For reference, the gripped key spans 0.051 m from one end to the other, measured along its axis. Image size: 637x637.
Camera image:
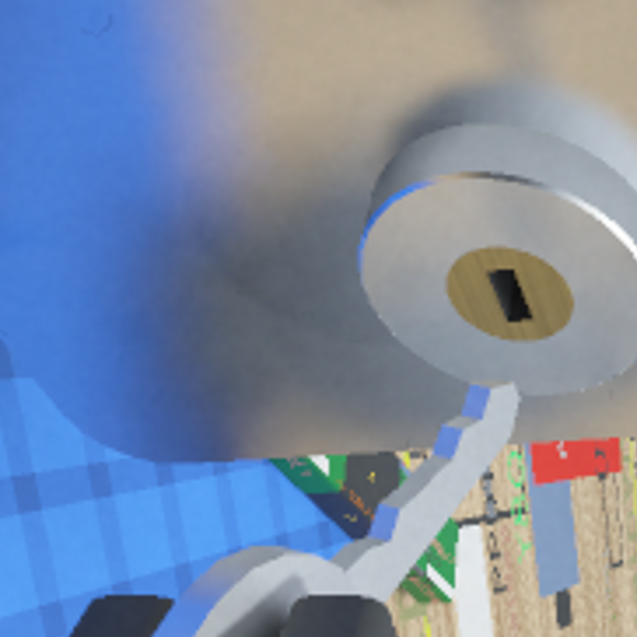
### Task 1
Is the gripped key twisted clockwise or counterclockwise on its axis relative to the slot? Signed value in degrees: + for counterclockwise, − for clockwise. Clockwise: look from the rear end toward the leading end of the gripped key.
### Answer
2
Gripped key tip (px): [506, 388]
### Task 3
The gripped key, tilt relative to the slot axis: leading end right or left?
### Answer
Right
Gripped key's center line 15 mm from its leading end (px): [422, 496]
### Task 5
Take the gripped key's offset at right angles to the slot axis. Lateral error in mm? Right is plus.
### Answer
1 mm
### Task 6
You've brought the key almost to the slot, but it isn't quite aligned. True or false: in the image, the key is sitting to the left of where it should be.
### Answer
False
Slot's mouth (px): [510, 295]
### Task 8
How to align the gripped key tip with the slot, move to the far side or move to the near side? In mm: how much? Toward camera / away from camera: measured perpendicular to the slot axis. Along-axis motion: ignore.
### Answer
1 mm to the near side
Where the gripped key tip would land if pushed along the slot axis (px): [521, 303]
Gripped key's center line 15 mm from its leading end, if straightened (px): [484, 514]
